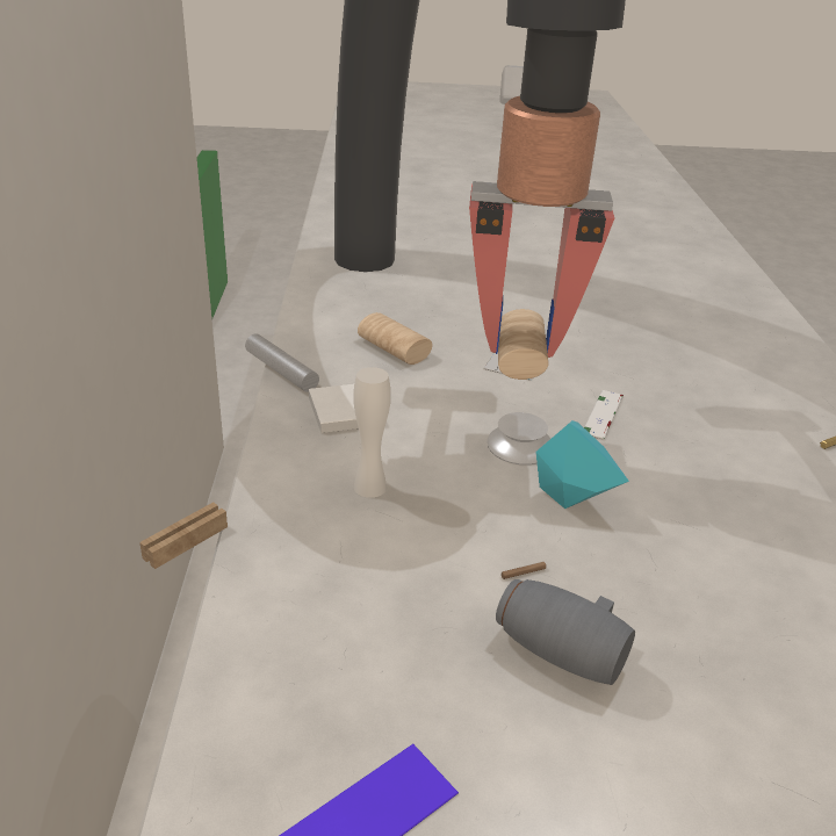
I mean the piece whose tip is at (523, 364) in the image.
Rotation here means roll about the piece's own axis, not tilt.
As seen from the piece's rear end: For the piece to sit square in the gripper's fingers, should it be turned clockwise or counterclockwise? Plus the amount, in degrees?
Counterclockwise, 9°
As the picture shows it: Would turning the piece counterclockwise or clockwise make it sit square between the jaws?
Clockwise
